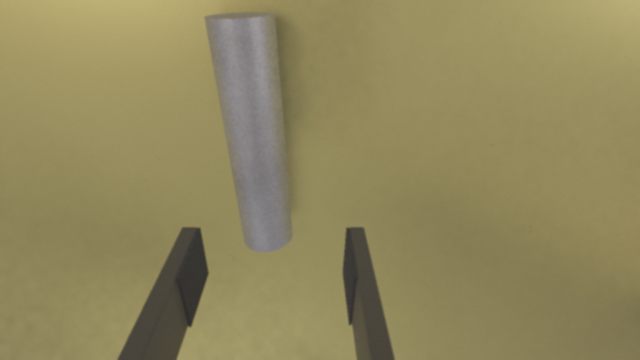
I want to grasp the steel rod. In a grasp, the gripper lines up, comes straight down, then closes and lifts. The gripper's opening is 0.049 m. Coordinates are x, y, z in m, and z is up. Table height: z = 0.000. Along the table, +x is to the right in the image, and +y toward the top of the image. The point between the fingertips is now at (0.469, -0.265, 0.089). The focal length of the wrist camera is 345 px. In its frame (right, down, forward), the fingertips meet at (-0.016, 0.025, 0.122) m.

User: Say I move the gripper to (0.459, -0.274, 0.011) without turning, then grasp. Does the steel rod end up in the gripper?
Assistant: Yes

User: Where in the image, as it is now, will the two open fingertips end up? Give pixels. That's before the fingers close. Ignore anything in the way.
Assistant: (225, 169) and (313, 170)

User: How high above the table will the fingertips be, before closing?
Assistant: 0.011 m

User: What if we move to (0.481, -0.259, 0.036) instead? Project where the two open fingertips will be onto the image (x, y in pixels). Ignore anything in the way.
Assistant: (256, 166) and (358, 167)

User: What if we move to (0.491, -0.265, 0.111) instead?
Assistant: (260, 301) and (422, 300)

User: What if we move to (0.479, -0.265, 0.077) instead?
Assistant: (240, 228) and (368, 229)

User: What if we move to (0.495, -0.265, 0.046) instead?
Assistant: (285, 186) and (391, 186)

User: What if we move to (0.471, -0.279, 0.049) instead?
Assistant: (235, 215) and (339, 215)

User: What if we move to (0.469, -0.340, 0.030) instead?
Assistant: (250, 278) and (330, 278)

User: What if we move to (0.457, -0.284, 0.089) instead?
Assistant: (183, 290) and (312, 289)
